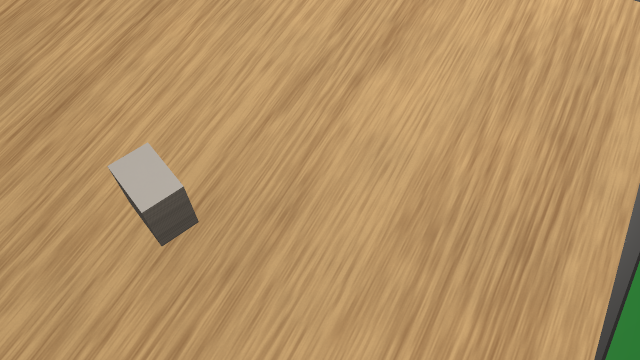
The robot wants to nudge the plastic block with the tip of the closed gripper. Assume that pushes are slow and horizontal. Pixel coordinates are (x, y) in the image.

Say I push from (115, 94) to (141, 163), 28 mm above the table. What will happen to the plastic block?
It slides along with almost no turn.
